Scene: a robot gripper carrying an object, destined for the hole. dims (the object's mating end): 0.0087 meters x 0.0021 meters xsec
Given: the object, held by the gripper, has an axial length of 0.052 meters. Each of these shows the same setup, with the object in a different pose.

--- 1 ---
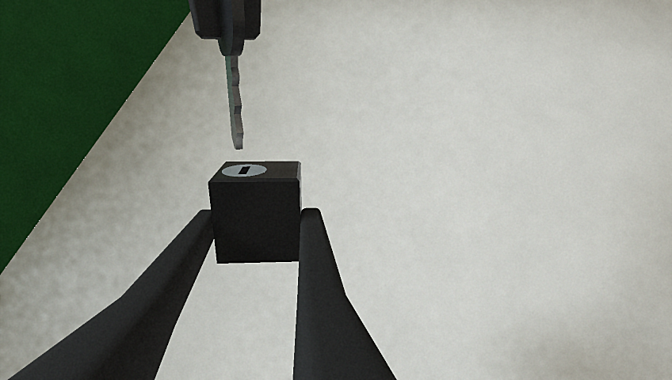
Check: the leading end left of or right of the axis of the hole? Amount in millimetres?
Left, 1.3 mm
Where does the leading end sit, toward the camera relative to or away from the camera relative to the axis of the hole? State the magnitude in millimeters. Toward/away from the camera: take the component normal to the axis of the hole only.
Toward, 4.1 mm
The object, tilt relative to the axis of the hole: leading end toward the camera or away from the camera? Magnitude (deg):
0°
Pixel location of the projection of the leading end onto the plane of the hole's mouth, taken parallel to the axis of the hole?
(240, 173)

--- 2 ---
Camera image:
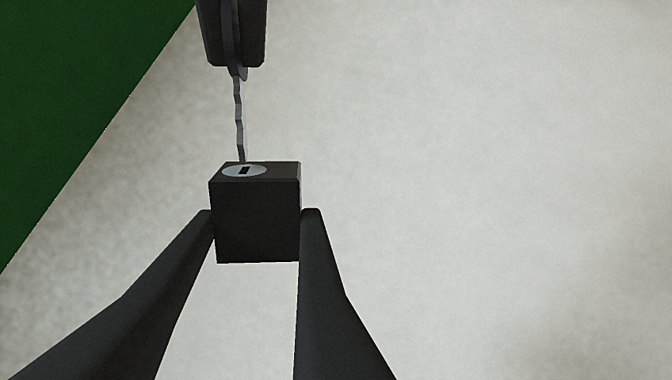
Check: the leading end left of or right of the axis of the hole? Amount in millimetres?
Left, 0.2 mm
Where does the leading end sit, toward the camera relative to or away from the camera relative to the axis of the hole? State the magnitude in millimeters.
Away, 1.7 mm
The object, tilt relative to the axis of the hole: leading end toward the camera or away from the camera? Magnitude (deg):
Toward, 15°
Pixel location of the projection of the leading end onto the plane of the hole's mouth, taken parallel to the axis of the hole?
(243, 168)

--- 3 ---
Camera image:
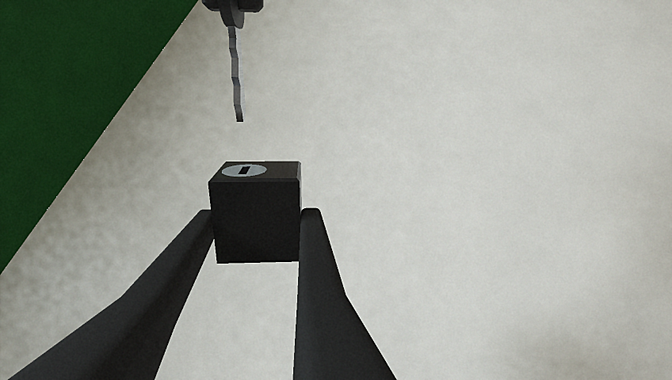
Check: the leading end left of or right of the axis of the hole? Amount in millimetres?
0.0 mm
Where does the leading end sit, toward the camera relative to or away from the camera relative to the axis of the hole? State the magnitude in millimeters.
0.0 mm
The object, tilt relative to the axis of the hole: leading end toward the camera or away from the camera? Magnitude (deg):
0°
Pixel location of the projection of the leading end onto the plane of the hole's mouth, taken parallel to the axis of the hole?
(244, 170)

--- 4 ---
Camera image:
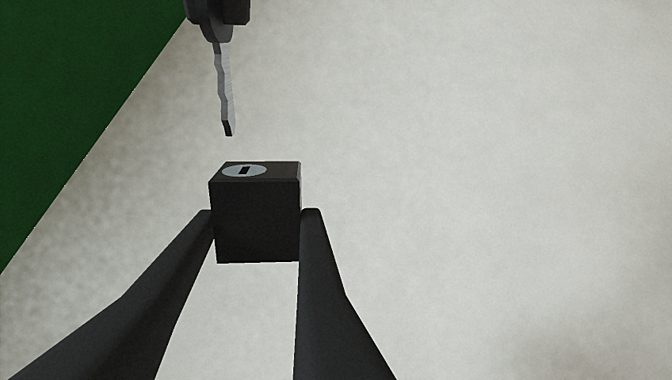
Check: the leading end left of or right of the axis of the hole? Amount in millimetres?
Left, 3.7 mm
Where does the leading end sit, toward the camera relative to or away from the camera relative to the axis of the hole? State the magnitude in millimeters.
Toward, 0.6 mm
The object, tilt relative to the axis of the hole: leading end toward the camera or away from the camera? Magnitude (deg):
Away, 3°
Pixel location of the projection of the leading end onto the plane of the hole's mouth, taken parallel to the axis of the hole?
(233, 171)

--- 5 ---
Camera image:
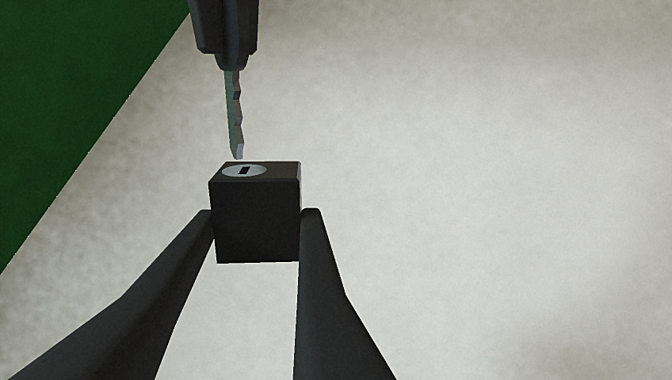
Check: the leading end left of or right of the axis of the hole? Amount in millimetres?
Left, 1.8 mm
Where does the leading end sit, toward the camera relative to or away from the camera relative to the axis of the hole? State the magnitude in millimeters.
Toward, 0.5 mm
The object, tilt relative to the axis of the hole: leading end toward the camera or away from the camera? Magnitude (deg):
Toward, 1°
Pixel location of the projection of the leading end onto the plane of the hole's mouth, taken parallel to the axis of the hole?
(239, 171)

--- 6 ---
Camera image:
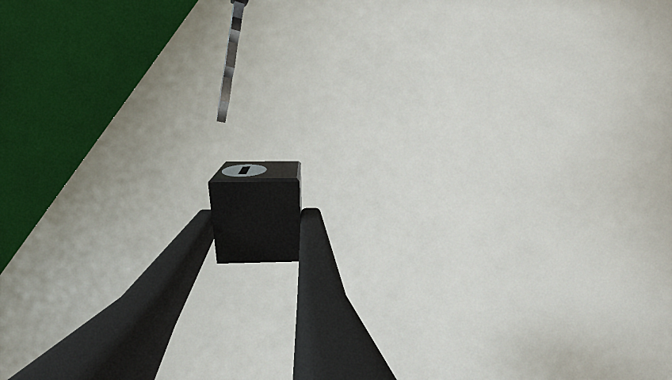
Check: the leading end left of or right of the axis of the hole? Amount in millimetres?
Left, 5.5 mm
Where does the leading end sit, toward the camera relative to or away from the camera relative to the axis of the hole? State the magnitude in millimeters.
Toward, 23.5 mm
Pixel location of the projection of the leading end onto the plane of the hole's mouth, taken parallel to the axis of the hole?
(227, 195)

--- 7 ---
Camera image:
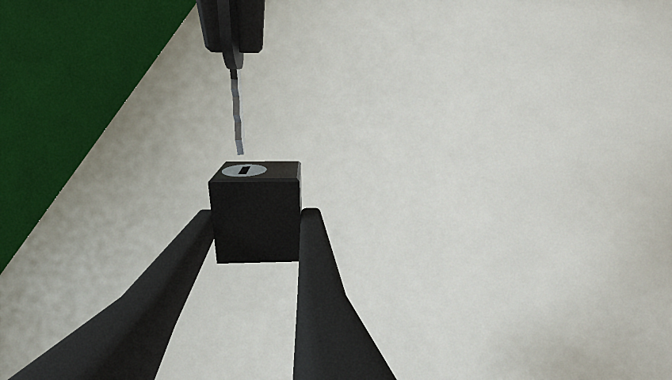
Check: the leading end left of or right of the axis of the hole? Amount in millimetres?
Left, 0.7 mm
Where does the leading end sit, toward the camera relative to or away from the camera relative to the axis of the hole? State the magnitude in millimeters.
Away, 3.6 mm
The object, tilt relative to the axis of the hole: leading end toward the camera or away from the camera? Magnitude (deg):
0°
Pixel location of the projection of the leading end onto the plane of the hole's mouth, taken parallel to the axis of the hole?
(242, 167)

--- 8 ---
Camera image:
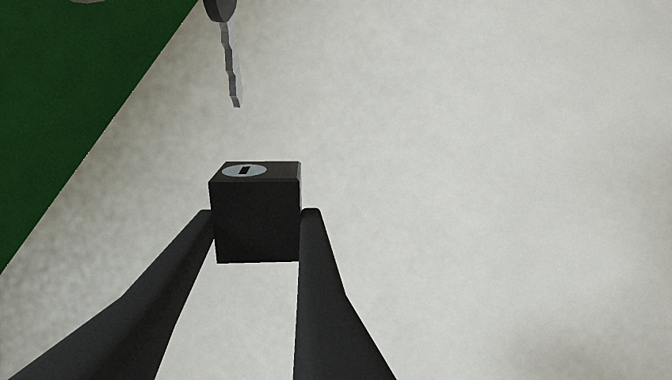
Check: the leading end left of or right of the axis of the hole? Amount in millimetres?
Left, 0.5 mm
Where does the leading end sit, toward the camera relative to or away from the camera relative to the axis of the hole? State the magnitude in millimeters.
Away, 3.5 mm
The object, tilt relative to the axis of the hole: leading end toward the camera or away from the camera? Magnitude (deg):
Away, 25°
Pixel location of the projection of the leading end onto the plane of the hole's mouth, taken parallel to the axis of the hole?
(242, 167)
